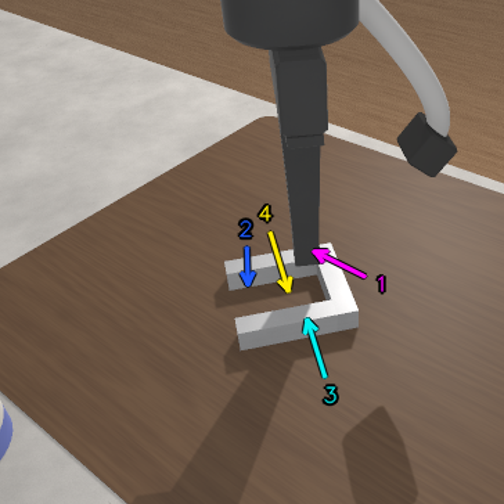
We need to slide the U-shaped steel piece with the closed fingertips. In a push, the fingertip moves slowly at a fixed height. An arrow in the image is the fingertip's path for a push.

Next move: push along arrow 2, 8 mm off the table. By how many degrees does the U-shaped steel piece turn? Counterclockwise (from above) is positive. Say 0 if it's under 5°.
21
